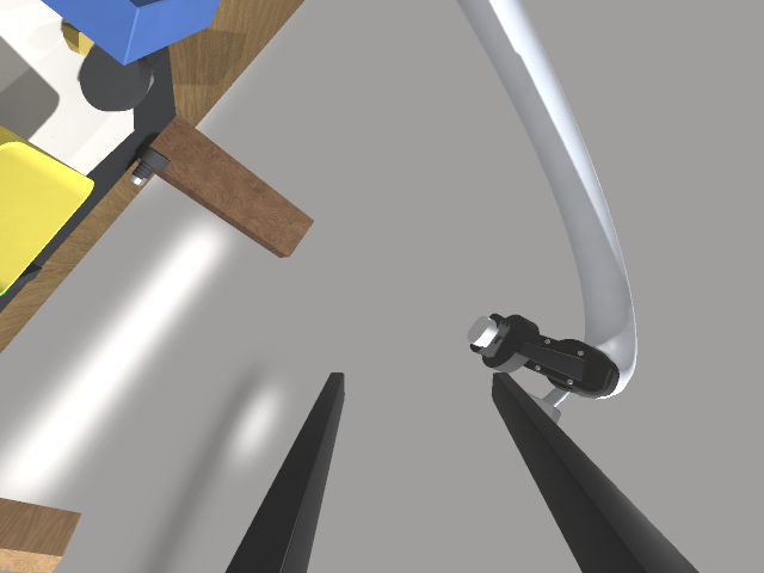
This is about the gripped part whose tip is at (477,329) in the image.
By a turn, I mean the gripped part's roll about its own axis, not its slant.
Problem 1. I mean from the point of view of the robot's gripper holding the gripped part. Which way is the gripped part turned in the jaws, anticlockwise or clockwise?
Anticlockwise

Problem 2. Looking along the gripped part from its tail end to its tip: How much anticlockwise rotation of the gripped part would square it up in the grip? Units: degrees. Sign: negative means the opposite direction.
-19

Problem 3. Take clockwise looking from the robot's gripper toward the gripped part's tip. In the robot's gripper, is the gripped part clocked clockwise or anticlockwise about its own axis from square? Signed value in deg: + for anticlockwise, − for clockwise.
19

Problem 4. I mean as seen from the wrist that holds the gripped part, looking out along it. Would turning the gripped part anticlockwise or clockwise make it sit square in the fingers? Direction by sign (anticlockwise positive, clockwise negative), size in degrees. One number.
-19
